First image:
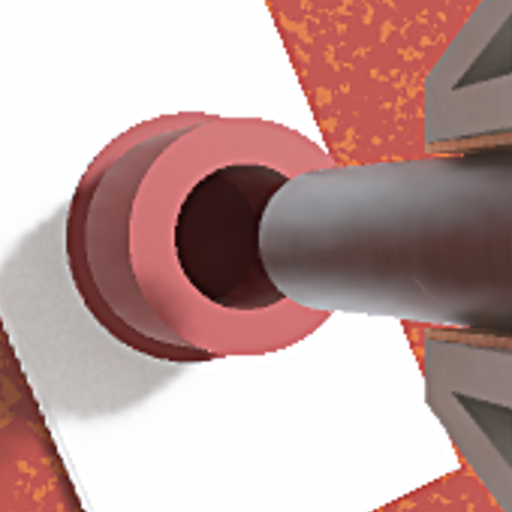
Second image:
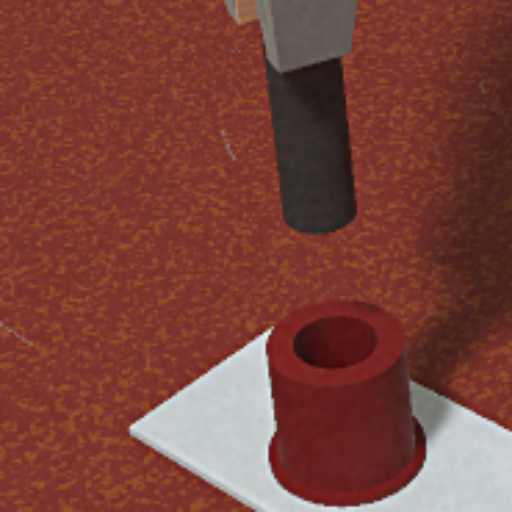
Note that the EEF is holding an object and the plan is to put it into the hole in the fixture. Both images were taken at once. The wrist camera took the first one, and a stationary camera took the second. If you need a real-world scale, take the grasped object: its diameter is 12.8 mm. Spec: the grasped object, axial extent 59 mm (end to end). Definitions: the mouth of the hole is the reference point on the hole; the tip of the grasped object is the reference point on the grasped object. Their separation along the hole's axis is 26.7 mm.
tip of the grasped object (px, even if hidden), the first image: (325, 239)
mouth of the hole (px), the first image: (246, 236)
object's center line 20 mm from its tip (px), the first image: (399, 240)
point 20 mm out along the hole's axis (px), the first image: (302, 236)
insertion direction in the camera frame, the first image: [-0.21, 0.00, 0.98]
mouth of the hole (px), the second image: (335, 341)
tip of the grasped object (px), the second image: (320, 215)
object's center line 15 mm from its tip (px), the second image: (311, 141)
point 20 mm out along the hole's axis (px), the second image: (325, 248)
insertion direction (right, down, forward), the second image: [0.11, 0.89, 0.44]
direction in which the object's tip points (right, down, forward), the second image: [0.11, 0.89, 0.43]
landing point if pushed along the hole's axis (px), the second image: (334, 341)
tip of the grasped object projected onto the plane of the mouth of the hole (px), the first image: (247, 239)

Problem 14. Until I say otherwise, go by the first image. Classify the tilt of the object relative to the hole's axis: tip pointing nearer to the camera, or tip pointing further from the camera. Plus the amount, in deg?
0°

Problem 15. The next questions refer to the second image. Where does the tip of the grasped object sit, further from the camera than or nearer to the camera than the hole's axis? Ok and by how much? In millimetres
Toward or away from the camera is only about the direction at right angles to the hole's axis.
further, 0.2 mm

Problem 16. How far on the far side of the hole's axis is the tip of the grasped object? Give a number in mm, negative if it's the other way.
0.2
